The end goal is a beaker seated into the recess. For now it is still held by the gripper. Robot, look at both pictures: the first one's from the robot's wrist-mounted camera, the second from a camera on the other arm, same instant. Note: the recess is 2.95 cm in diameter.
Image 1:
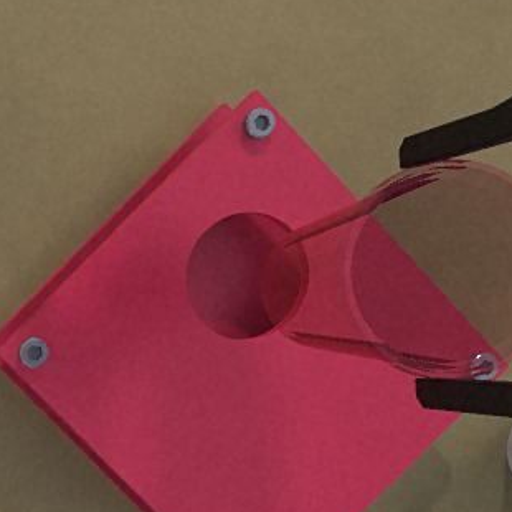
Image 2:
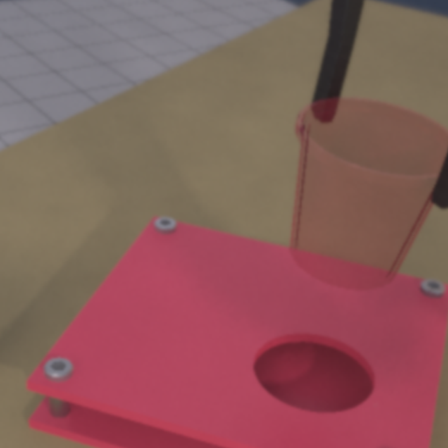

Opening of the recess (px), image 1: [247, 276]
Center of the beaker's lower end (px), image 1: [323, 286]
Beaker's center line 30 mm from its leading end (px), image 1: [451, 269]
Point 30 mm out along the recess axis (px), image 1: [343, 271]
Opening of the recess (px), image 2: [313, 370]
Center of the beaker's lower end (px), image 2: [343, 256]
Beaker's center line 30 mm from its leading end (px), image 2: [380, 136]
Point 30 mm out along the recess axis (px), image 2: [335, 267]
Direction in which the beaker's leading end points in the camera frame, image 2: [-0.14, 0.78, 0.62]
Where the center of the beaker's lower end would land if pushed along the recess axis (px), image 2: [321, 360]
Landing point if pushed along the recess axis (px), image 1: [230, 288]
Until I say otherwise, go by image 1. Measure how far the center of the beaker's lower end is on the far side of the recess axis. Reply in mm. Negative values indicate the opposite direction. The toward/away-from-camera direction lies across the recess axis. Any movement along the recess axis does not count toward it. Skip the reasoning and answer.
-4
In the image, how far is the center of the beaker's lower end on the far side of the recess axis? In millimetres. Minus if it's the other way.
-4
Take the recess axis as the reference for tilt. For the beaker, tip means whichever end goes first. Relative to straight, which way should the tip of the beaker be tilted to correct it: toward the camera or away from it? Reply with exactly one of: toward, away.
toward
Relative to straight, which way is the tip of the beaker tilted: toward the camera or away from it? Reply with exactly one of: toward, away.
away
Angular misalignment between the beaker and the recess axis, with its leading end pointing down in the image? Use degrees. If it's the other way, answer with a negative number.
3.9
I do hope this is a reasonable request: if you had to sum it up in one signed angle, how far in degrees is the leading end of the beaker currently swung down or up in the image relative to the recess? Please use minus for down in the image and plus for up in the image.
-3.9°
